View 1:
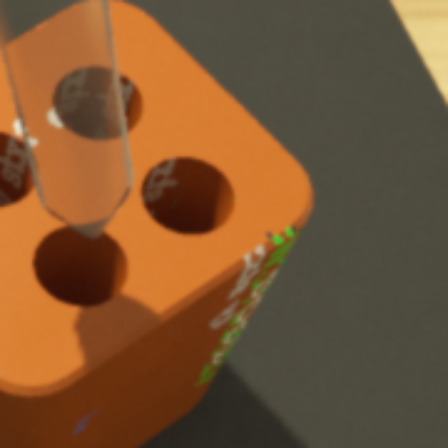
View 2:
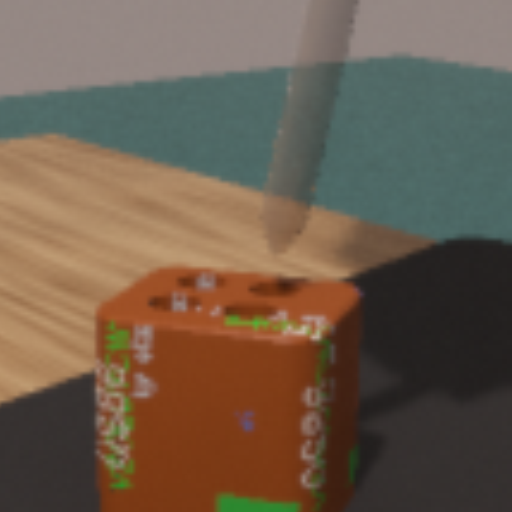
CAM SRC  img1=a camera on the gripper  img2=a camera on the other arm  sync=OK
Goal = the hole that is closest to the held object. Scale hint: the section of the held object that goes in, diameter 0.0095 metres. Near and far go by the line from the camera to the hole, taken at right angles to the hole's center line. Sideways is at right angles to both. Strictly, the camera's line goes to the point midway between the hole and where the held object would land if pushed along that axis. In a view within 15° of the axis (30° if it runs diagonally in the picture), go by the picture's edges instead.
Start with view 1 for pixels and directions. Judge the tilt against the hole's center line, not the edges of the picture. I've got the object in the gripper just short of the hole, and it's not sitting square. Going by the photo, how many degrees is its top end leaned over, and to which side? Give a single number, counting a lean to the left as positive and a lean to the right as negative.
15.7°

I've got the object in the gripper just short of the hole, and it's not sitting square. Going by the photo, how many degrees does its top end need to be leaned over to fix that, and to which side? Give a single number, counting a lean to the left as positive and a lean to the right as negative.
-15.7°

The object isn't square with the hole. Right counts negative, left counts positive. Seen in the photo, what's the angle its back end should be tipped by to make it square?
-15.7°

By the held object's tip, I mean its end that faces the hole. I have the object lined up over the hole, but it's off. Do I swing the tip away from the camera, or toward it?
Toward the camera.

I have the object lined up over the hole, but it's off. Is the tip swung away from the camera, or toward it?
Away from the camera.
